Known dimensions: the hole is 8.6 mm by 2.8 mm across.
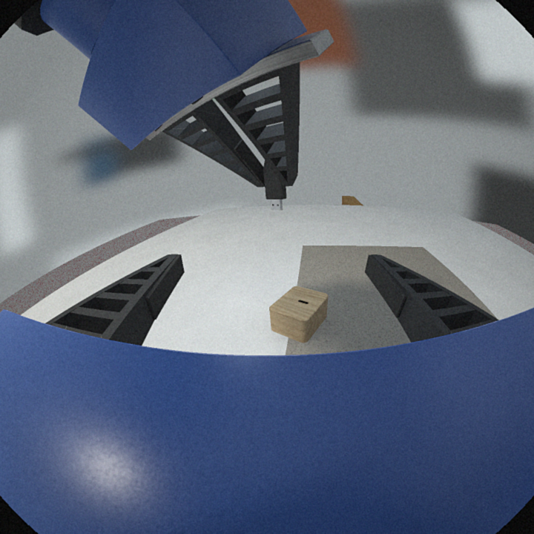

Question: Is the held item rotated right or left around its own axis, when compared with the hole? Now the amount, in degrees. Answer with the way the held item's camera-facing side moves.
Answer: Hard to tell from this view: somewhere between 23.0° left and 12.0° right. A closer look or another angle would help.

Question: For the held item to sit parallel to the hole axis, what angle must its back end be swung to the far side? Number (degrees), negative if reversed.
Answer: 0.0

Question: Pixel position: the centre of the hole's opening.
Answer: (303, 302)

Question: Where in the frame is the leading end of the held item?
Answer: (277, 209)

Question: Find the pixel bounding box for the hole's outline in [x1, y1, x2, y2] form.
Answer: [297, 299, 308, 304]

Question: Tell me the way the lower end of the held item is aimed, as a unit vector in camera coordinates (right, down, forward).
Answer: [0.08, 0.91, 0.40]

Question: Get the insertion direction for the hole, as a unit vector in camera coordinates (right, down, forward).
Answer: [0.08, 0.91, 0.40]

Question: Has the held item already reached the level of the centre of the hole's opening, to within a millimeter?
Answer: No

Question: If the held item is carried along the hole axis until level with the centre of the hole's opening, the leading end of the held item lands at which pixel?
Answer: (283, 302)
